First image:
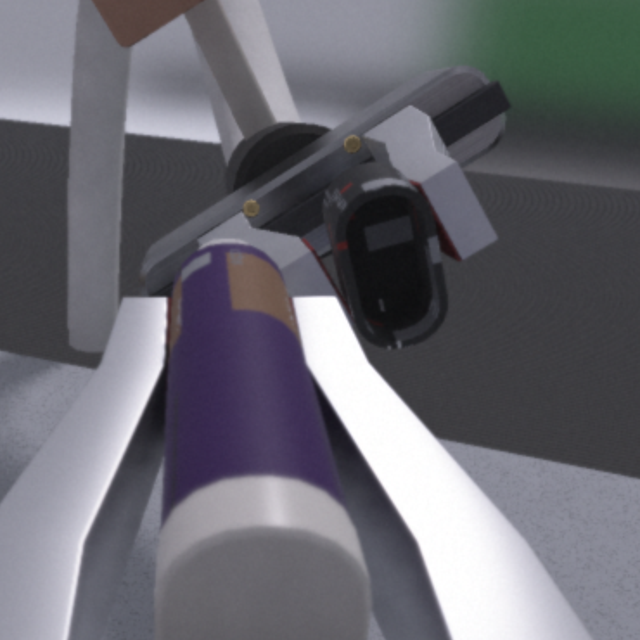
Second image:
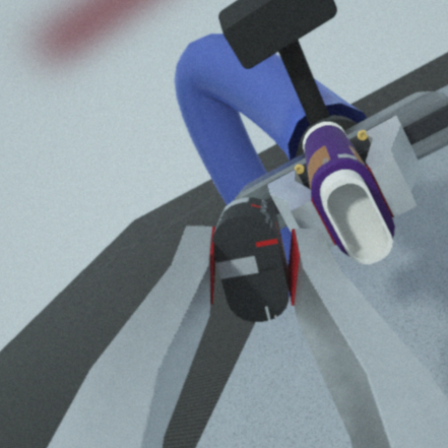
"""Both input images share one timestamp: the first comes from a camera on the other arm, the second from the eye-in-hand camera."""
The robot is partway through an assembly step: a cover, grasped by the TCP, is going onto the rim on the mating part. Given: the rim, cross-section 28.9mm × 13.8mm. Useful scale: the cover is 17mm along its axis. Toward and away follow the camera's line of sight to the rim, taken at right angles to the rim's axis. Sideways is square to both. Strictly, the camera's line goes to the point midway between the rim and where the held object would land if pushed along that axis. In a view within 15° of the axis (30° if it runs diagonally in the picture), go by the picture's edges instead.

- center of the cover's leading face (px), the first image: (393, 271)
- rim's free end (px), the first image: (225, 311)
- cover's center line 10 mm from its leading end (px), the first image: (382, 252)
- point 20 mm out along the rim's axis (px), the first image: (221, 273)
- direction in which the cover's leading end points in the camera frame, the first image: [0.00, 0.44, -0.90]
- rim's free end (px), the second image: (357, 222)
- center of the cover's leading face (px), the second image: (254, 248)
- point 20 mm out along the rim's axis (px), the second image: (368, 249)
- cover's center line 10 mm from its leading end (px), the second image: (252, 261)
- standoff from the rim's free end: 1.0 mm
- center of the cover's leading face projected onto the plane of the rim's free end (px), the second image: (254, 246)
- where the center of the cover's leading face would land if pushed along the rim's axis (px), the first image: (394, 273)
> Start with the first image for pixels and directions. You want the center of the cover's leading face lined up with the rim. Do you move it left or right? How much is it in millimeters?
left, 31.8 mm
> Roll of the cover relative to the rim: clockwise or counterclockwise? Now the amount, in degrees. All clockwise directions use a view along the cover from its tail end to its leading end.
clockwise, 17 degrees
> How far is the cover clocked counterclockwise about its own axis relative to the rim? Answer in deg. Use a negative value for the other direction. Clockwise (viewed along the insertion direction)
-17
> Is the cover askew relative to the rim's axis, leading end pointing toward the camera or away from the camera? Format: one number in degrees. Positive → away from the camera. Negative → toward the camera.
0
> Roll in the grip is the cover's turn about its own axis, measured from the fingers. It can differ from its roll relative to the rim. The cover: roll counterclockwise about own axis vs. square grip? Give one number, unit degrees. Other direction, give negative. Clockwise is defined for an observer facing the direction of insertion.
+15
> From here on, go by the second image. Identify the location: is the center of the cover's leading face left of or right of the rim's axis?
left
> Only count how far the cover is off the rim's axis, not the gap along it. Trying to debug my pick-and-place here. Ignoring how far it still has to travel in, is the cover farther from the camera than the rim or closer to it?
Farther
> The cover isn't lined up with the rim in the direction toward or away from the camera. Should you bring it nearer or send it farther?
Nearer
